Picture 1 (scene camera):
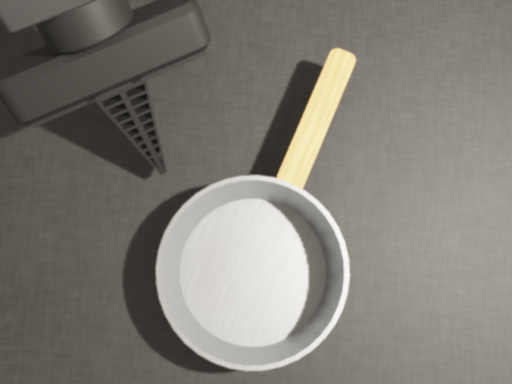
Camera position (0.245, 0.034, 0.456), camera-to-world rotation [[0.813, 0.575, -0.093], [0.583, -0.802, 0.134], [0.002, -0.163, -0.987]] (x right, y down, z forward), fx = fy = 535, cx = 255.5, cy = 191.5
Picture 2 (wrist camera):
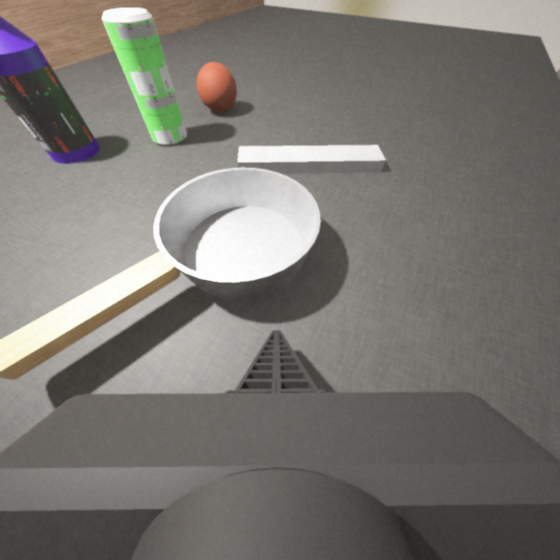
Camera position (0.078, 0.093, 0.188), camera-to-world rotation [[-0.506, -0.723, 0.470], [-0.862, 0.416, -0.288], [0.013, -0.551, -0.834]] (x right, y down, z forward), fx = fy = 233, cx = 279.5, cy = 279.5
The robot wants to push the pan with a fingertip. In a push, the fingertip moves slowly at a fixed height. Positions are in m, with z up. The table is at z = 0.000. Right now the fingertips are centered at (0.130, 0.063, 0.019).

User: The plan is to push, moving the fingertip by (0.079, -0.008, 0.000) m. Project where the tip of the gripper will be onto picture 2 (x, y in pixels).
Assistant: (241, 261)

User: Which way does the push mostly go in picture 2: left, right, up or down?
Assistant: up

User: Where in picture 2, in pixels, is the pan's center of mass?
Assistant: (235, 240)

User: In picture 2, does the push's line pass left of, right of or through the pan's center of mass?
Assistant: Through it

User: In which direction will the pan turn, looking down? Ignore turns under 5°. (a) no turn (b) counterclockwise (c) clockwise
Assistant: a

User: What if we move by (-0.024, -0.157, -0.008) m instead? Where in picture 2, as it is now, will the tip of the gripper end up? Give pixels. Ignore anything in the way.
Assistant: (437, 279)

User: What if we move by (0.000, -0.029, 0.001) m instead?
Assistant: (309, 318)

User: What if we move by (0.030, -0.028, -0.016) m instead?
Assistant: (287, 301)
